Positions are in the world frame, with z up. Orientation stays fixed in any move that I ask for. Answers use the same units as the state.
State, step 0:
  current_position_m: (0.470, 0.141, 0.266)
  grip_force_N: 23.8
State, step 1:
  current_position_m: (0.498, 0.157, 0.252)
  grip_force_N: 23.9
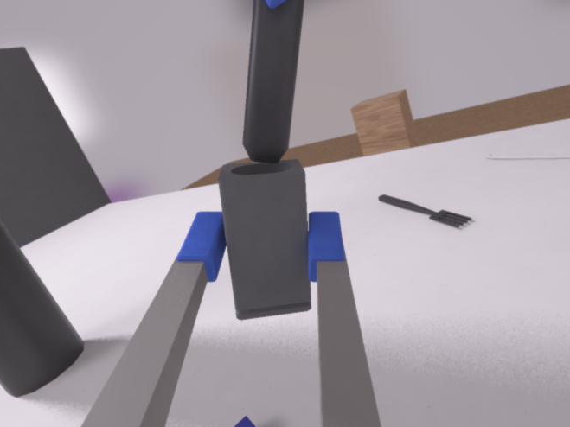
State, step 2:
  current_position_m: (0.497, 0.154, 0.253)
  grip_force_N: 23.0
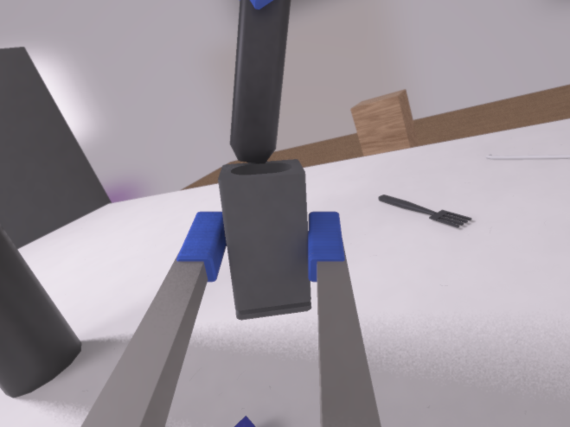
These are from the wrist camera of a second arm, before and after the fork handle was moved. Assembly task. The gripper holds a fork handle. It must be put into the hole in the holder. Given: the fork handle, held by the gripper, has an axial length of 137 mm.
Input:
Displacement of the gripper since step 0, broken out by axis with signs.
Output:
(0.027, 0.013, -0.013)

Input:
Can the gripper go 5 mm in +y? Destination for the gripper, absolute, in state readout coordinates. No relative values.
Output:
(0.497, 0.159, 0.253)
